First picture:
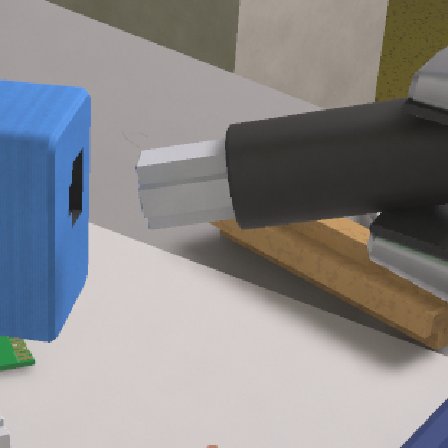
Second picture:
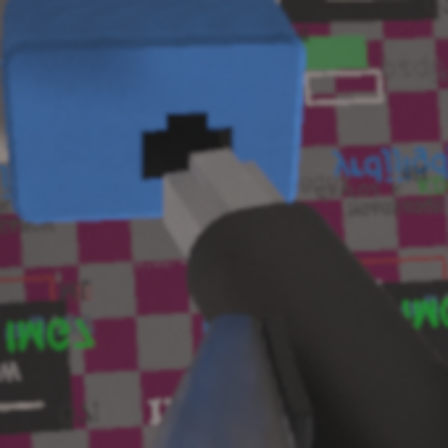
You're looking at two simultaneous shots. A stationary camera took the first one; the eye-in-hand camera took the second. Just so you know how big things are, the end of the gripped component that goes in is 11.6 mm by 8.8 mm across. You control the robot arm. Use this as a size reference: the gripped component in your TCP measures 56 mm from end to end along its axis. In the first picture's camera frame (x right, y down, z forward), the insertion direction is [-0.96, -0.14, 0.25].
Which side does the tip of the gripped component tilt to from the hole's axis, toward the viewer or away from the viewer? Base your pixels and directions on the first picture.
away
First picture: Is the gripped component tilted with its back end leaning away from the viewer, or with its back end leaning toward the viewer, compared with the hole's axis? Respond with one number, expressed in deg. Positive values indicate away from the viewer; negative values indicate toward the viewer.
-2
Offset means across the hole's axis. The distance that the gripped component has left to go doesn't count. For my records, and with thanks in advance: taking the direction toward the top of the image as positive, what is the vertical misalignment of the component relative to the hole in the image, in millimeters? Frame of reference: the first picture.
+1 mm
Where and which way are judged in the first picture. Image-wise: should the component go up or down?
Down
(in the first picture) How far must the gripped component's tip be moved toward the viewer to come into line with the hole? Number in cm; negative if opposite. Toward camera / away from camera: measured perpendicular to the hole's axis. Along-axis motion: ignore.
-0.1
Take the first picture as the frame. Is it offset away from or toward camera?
Toward
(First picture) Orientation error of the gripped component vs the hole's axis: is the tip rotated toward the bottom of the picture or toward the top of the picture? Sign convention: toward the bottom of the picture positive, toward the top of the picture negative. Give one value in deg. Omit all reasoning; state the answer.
14
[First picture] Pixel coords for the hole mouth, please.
(77,188)
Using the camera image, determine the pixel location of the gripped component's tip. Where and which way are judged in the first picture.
(144,190)
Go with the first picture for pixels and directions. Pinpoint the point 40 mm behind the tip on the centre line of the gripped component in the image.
(391,155)
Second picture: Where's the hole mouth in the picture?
(187,153)
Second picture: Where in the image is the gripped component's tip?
(207,190)
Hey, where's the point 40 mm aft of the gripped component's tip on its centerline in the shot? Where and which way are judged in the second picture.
(355,394)
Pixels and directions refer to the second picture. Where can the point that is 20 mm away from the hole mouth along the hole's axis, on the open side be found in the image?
(207,225)
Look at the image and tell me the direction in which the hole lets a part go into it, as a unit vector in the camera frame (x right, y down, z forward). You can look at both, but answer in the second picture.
[-0.12, -0.54, 0.84]
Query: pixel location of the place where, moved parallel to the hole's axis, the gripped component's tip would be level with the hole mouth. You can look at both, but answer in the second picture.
(195,150)
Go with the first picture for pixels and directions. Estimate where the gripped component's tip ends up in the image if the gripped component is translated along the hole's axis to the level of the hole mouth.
(76,182)
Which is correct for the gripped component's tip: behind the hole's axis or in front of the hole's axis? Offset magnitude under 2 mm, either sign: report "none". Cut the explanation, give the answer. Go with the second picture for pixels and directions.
none
